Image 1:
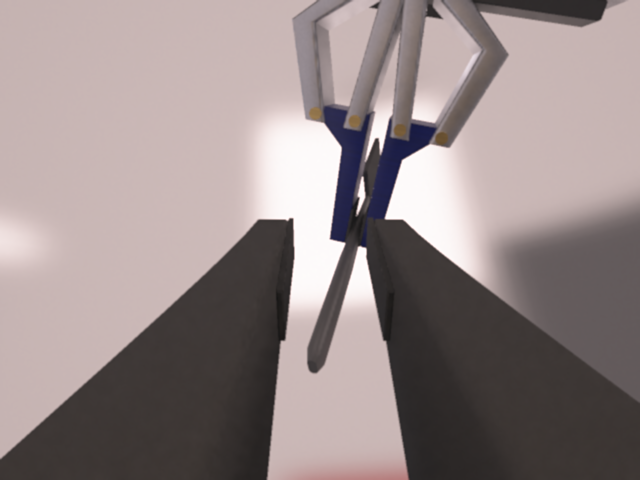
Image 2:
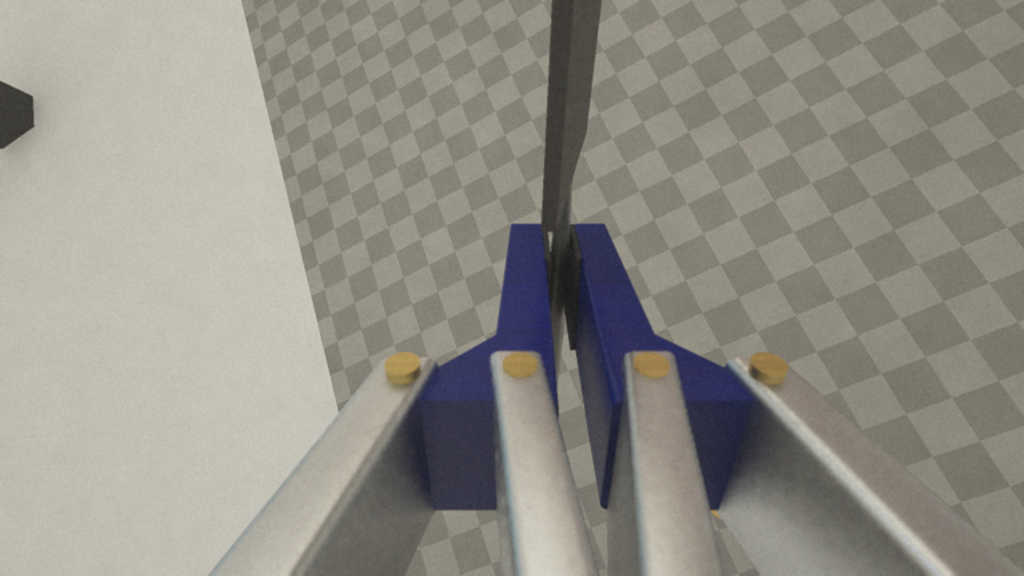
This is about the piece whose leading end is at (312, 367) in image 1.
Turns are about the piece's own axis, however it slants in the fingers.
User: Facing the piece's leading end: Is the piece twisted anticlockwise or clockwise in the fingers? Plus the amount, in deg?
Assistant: 15° anticlockwise
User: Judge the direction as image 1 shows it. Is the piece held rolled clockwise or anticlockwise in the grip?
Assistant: Anticlockwise
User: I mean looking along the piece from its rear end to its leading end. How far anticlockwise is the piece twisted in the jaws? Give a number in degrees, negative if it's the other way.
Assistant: -15
